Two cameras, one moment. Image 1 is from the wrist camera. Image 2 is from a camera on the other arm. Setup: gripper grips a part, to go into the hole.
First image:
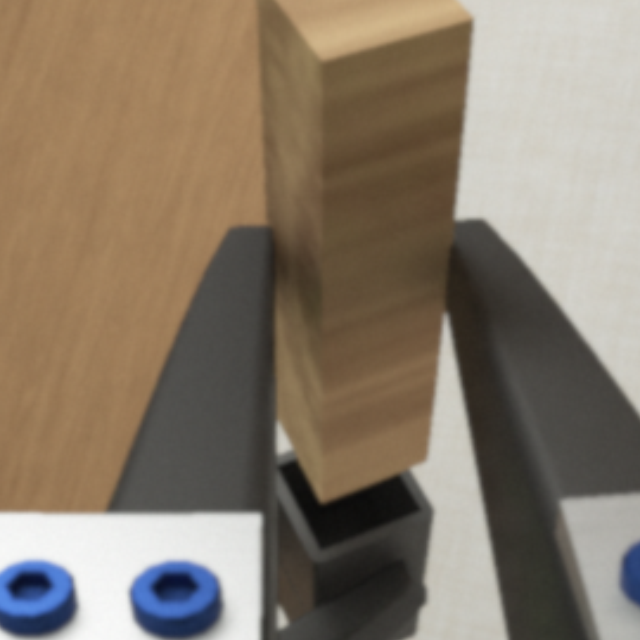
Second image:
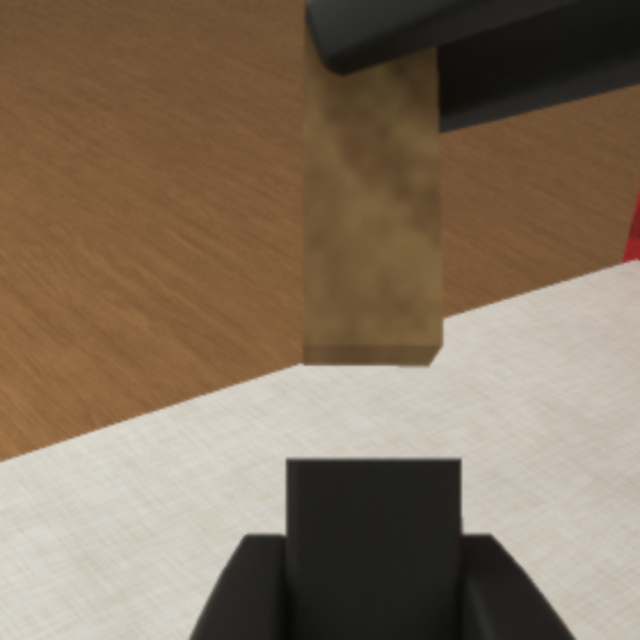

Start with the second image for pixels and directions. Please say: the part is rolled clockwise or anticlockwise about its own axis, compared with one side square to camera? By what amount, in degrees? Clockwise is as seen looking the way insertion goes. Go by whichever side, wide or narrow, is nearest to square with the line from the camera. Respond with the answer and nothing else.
3° anticlockwise
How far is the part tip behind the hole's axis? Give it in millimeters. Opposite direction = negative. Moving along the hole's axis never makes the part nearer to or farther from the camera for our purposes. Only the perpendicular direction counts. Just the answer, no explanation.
0.1
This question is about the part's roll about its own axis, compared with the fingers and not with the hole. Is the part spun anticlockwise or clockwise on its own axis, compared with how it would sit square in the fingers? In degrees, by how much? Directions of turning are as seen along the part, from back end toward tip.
22° anticlockwise
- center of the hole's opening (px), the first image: (348, 488)
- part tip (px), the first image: (350, 438)
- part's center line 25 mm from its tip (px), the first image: (354, 305)
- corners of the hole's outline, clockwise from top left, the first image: (275, 465), (373, 428), (422, 510), (320, 551)
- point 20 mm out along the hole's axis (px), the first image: (350, 396)
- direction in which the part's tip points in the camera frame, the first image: [0.02, 0.75, 0.67]
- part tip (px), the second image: (369, 356)
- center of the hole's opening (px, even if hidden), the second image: (370, 463)
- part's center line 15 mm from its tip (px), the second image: (368, 217)
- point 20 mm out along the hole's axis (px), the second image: (369, 274)
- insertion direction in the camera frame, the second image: [0.00, 1.00, -0.07]
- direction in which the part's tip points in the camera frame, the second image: [0.00, 1.00, -0.07]
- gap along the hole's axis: 11.3 mm
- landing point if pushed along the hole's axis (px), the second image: (370, 463)
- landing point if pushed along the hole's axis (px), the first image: (348, 487)
